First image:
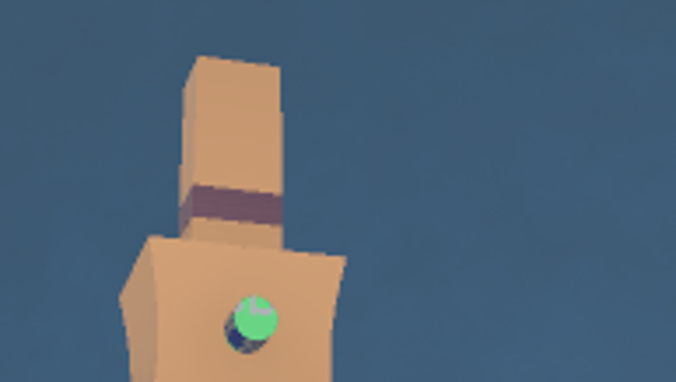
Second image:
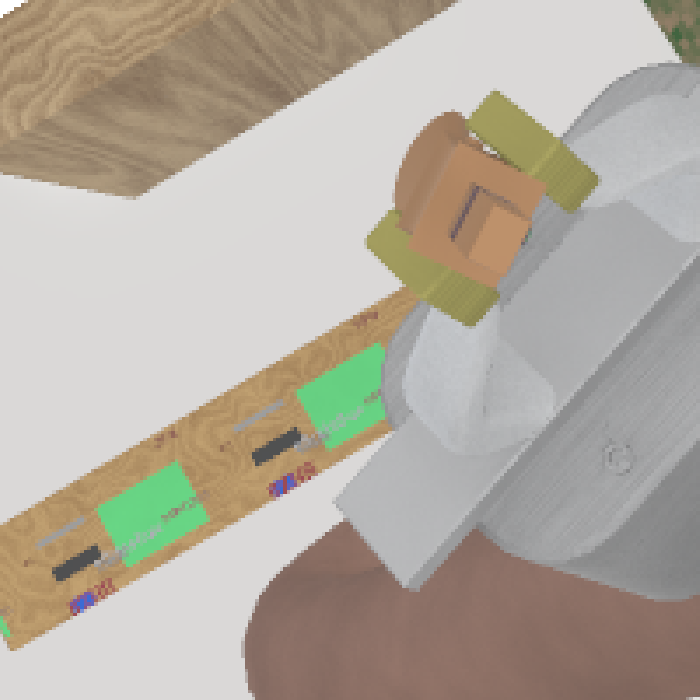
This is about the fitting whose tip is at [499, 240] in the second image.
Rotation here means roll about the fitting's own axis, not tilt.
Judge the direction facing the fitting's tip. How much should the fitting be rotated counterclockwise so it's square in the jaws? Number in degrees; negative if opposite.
-14
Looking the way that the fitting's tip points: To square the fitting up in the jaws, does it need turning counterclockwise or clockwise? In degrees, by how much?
Counterclockwise, 14°
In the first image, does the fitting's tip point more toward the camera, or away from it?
Away
